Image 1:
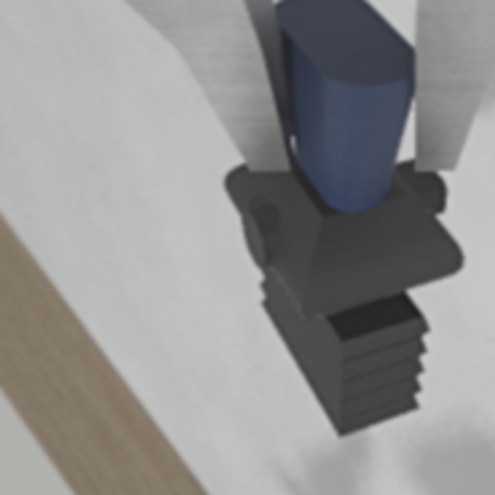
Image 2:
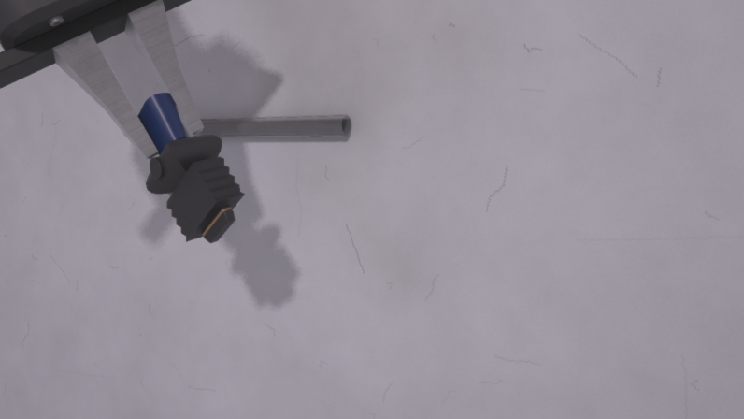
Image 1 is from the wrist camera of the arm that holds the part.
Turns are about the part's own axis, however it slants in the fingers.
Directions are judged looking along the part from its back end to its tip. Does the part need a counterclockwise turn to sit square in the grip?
no
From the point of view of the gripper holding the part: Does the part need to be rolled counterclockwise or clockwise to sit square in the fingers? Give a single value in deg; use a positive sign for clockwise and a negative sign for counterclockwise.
28
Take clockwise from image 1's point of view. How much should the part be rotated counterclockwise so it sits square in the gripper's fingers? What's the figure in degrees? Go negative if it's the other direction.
-28
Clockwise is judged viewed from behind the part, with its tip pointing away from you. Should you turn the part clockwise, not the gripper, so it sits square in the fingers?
yes
